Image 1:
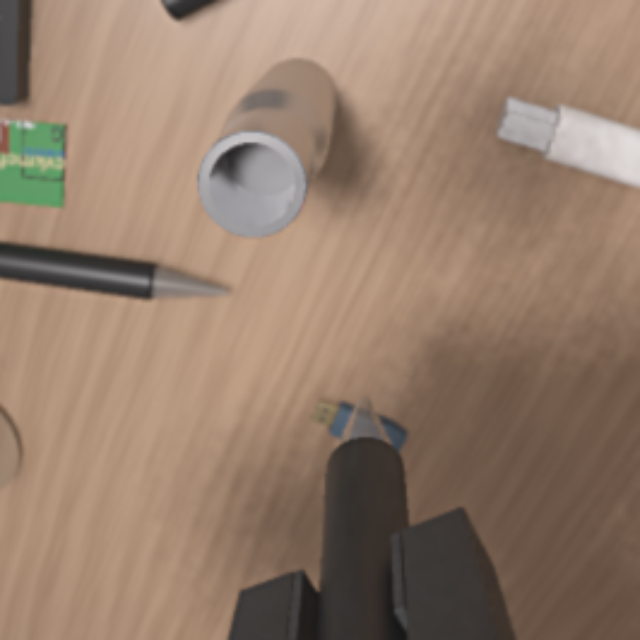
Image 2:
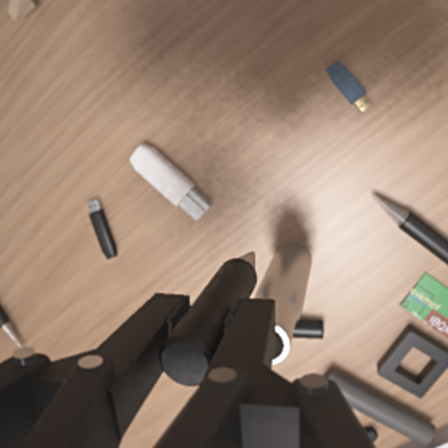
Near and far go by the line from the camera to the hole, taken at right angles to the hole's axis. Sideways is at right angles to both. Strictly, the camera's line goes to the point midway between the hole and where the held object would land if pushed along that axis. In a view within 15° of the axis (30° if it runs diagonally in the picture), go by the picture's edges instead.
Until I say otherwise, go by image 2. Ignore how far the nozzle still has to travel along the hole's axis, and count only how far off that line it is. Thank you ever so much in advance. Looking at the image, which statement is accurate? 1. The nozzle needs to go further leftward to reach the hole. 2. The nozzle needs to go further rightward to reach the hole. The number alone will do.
2

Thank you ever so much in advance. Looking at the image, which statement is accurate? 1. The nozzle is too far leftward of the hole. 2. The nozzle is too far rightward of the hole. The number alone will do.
1

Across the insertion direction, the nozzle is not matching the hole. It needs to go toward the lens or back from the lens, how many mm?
Back from the lens, 37.1 mm.

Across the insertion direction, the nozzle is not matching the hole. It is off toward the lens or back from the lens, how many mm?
Toward the lens, 37.1 mm.

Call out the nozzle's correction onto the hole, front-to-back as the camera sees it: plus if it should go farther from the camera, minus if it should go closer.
+37.1 mm
